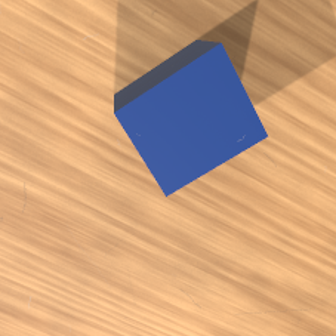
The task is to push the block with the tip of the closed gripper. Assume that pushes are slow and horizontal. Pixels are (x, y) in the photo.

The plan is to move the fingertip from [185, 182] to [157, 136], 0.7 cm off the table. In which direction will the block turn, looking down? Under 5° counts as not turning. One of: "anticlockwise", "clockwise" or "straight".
clockwise

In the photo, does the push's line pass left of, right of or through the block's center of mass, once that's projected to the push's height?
Left of it

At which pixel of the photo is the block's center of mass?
[182, 113]

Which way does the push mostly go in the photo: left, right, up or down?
up
